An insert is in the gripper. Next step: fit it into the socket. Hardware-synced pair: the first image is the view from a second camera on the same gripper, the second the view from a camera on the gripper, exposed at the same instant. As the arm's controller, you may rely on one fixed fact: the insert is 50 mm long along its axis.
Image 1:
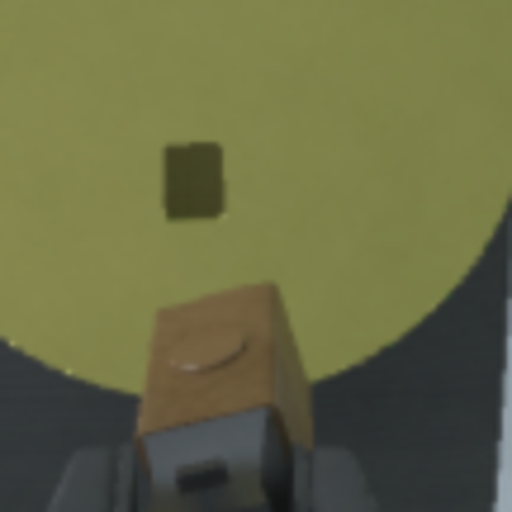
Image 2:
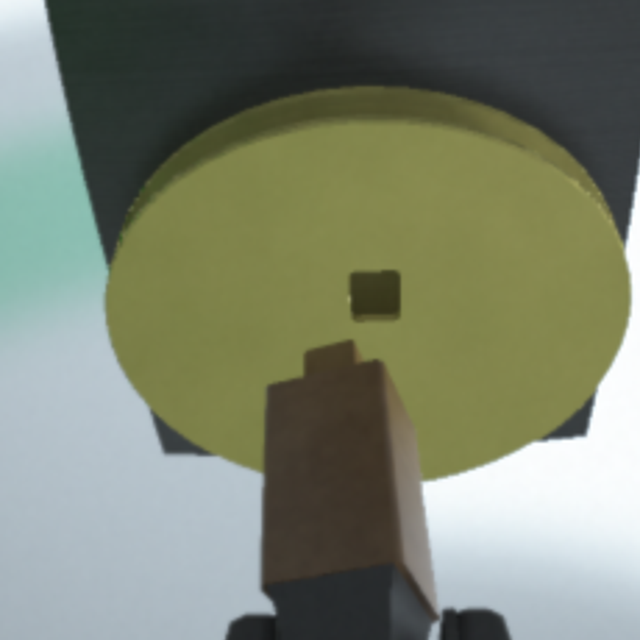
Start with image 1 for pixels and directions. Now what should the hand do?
Twist the insert 15° clockwise, as seen from its back end. Shift the insert 5.0 mm left and 9.2 mm to the near side. Then slide it straight in.
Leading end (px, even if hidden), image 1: x=234, y=324
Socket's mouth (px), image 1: x=193, y=183
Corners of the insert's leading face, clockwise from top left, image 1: x=197, y=297, x=249, y=283, x=271, y=352, x=220, y=364
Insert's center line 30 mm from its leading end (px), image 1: x=227, y=462
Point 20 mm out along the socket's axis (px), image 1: x=191, y=243
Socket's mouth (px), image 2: x=375, y=296
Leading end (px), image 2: x=340, y=368
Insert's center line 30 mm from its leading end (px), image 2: x=351, y=574
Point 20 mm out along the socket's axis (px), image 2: x=379, y=398
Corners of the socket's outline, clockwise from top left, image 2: x=348, y=271, x=400, y=269, x=401, y=320, x=351, y=322
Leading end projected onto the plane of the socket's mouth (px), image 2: x=340, y=252
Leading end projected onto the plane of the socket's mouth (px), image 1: x=232, y=249
